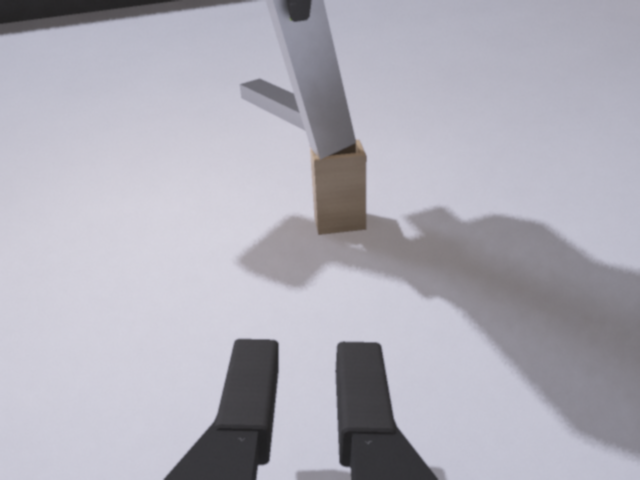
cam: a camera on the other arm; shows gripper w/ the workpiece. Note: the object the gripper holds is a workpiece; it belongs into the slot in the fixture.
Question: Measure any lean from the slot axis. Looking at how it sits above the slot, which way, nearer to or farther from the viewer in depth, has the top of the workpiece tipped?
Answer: Toward the viewer

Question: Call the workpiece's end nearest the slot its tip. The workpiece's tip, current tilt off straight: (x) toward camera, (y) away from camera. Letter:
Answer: y

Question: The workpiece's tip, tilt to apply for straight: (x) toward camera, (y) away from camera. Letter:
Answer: x

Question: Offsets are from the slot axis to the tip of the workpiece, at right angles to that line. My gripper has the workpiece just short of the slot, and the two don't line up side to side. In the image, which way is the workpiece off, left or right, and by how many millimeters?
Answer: Left, 1.7 mm

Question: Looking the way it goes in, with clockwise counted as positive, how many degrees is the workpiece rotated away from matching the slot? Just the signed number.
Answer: -15

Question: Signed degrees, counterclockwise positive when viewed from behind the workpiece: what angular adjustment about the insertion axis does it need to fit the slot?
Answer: -15

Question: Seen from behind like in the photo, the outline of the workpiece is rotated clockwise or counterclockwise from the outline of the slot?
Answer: counterclockwise

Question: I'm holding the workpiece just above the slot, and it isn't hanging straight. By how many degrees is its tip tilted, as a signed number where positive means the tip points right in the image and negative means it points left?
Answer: 11°

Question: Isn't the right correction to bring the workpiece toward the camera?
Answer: No

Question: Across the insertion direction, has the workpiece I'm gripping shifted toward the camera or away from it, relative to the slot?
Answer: It has shifted toward the camera.
